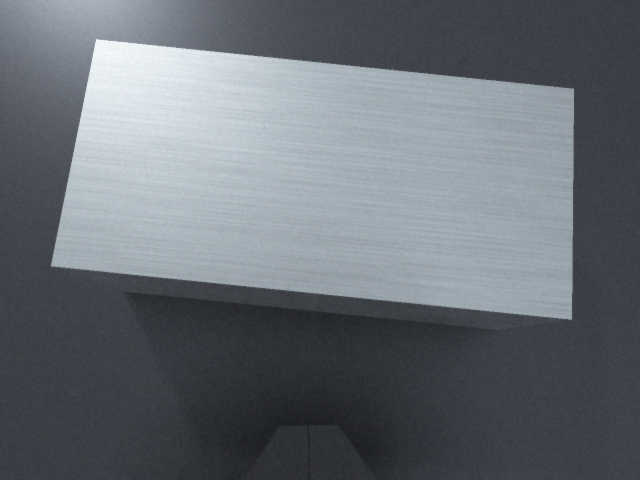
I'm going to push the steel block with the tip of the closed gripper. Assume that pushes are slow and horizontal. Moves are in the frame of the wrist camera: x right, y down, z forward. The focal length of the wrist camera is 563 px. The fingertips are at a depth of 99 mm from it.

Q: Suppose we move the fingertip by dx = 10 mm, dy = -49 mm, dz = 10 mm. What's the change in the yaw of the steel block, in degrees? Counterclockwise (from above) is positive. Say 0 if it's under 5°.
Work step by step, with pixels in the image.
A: The push goes from (308, 452) to (360, 182).
In the image, it goes mostly up.
The center of mass is at (321, 202). Projected to the push's height, it's at (322, 185).
The push's line passes right of the center of mass.
Pushing up, right of the center of mass, turns it counterclockwise.
Answer: 17
